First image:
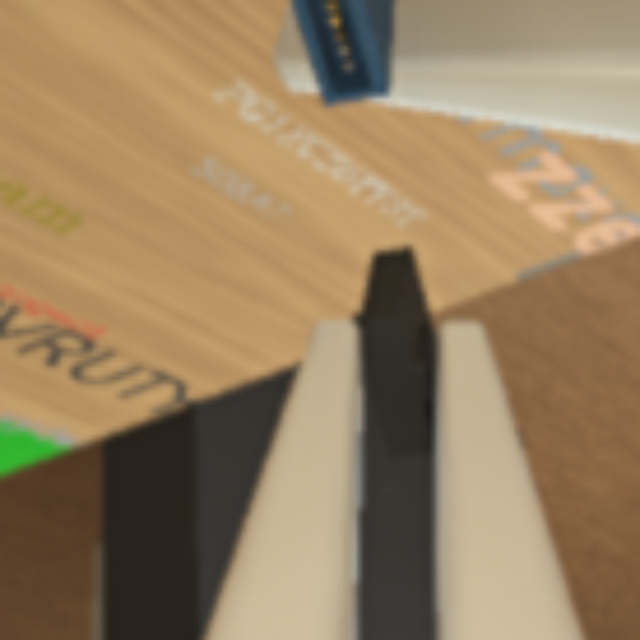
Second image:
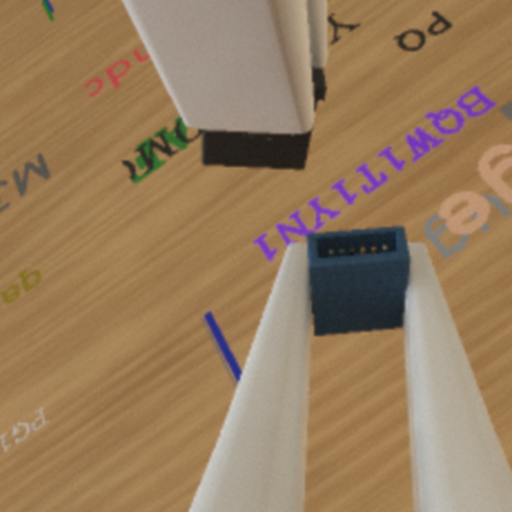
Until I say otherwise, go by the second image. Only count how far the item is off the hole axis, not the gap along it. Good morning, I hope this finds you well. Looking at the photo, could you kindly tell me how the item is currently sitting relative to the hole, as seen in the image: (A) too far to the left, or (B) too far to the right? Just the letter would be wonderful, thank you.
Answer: A
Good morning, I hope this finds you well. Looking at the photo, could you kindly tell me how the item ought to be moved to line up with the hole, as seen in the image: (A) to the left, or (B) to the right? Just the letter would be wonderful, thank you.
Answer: B
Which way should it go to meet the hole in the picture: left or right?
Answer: Right
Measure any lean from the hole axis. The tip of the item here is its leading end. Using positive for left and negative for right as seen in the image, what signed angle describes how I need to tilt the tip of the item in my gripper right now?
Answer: -10.8°
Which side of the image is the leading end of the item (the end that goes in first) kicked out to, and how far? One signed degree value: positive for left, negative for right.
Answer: 10.8°
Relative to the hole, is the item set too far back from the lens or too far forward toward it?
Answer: Too far forward toward the lens, 5.8 mm.
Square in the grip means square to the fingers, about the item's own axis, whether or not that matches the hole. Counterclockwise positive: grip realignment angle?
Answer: -14.0°
